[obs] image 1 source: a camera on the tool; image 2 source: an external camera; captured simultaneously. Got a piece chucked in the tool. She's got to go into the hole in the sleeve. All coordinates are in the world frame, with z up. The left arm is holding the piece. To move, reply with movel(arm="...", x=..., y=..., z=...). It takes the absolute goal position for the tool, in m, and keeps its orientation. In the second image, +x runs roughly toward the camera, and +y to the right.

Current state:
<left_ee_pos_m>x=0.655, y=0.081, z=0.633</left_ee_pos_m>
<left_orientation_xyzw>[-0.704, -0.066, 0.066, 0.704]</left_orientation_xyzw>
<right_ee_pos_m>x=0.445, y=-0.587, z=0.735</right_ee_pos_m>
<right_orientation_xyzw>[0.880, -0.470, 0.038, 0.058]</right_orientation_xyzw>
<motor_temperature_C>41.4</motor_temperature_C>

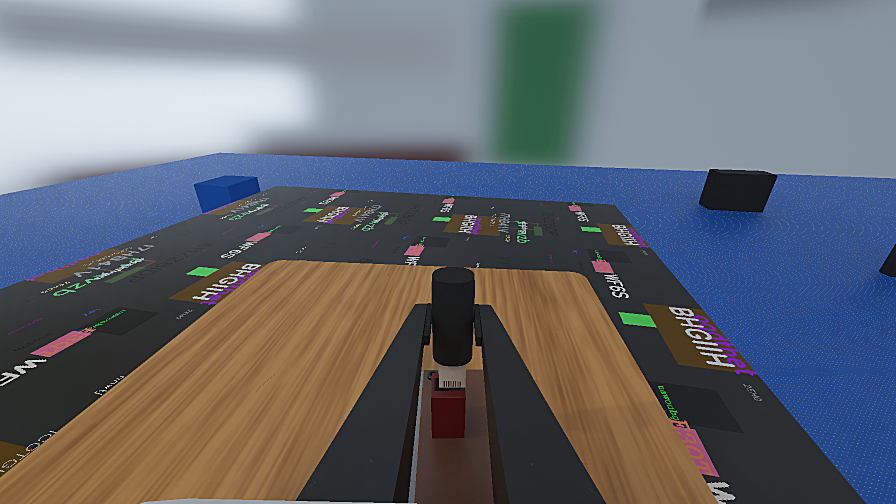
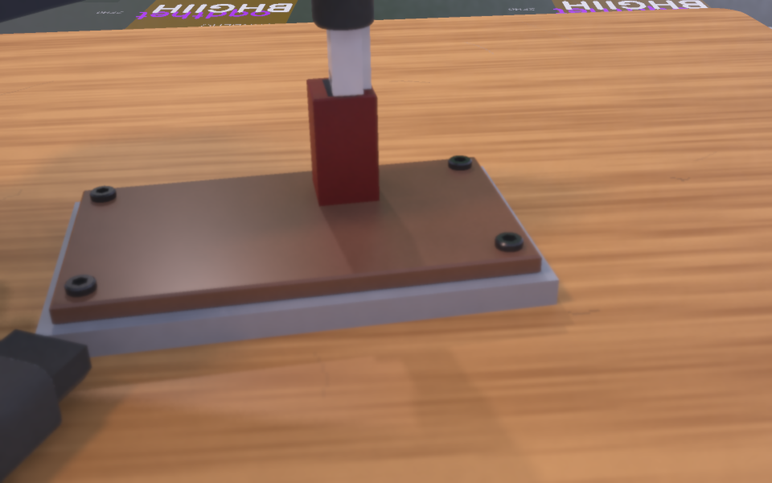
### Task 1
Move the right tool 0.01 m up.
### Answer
movel(arm="right", x=0.445, y=-0.587, z=0.745)

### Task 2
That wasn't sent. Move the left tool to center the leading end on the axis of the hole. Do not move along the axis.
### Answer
movel(arm="left", x=0.653, y=0.080, z=0.633)
